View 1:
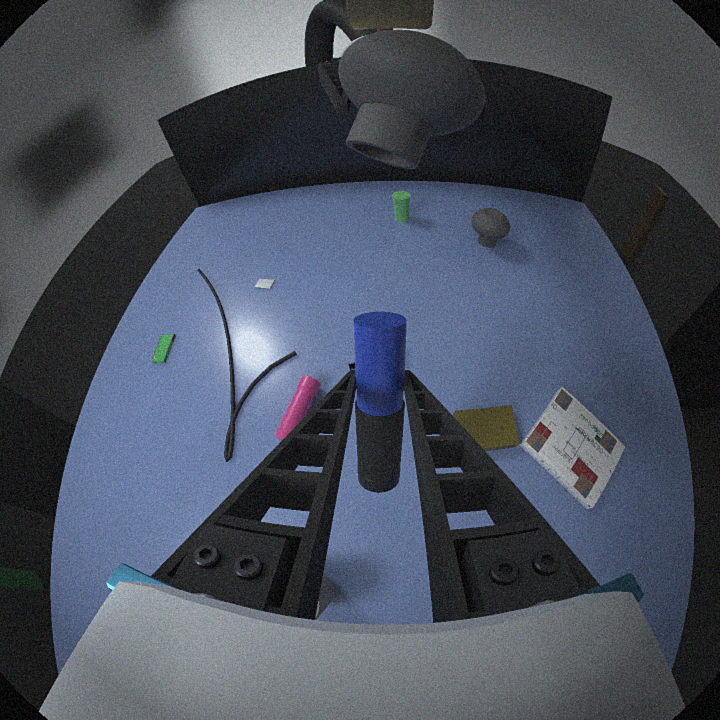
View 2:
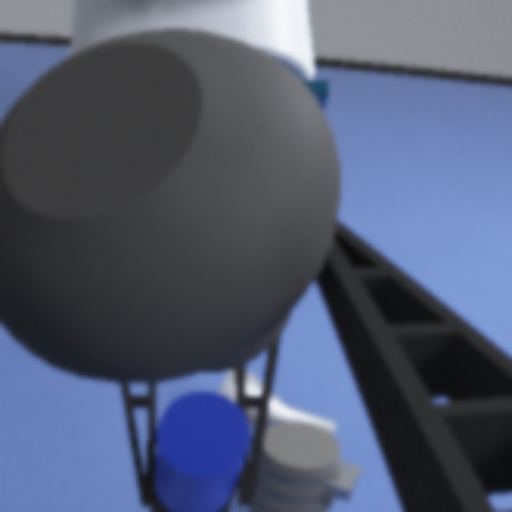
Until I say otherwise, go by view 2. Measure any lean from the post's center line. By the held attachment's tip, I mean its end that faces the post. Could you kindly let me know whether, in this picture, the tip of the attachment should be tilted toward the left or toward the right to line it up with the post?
The tip should be tilted toward the left.
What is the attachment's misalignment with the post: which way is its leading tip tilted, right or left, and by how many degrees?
Right, 21.5 degrees
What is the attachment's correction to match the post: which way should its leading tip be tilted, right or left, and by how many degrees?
Left, 21.5 degrees
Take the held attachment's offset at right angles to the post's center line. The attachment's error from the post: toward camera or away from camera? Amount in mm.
Away from camera, 1.4 mm.
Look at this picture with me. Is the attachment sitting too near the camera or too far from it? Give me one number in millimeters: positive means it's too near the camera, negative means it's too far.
-1.4 mm
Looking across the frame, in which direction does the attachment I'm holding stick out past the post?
To the left.
